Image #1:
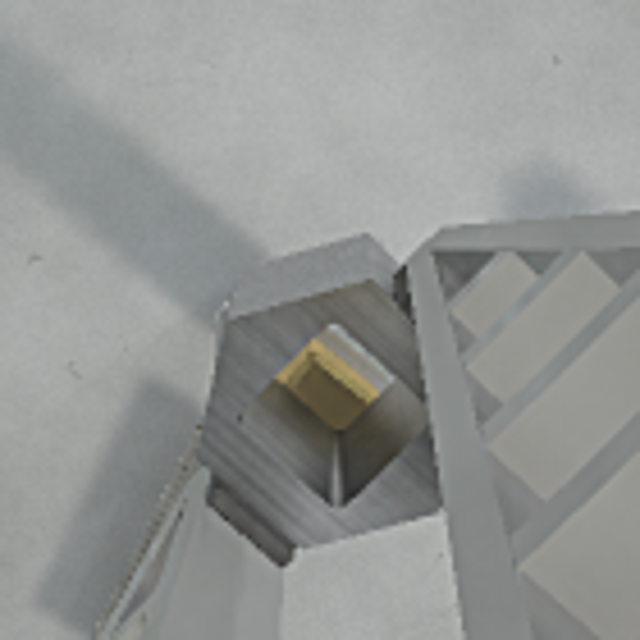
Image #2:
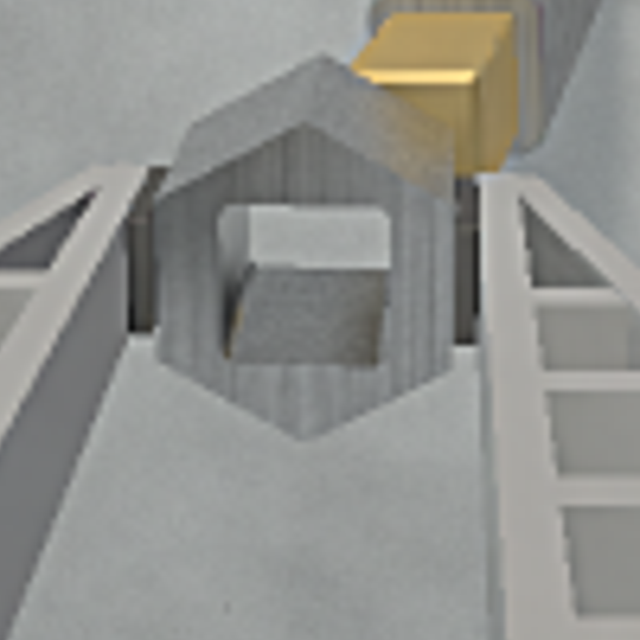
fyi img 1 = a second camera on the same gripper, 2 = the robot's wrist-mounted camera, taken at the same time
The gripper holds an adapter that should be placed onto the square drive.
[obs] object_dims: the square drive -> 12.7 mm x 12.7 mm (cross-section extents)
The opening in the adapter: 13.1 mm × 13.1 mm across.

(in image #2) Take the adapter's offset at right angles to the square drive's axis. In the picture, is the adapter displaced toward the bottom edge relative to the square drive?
Yes
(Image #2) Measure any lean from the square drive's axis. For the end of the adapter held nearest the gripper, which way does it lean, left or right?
right
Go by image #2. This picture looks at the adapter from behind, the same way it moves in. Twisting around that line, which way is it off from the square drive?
Clockwise.
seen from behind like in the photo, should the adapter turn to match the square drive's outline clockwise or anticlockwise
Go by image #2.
anticlockwise
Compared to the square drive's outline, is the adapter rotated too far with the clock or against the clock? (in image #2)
with
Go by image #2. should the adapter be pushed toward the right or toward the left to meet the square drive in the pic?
toward the right
